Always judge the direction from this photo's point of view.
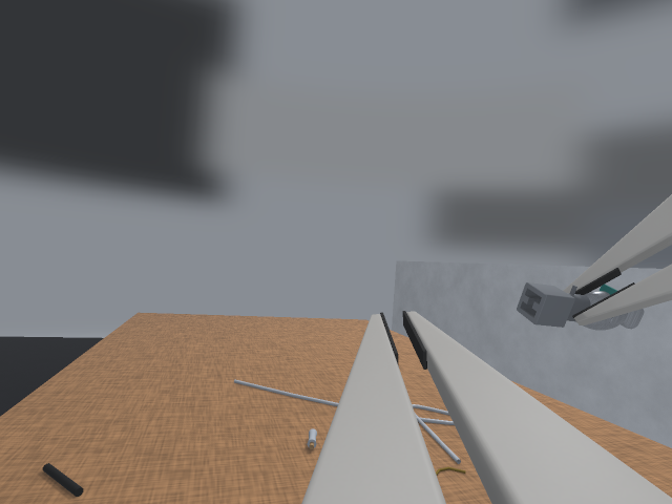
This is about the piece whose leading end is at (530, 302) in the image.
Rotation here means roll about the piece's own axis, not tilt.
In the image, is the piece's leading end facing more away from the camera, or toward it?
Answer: toward
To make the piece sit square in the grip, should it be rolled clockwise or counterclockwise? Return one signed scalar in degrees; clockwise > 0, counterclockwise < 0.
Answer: +18
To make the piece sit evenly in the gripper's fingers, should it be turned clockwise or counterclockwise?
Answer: clockwise
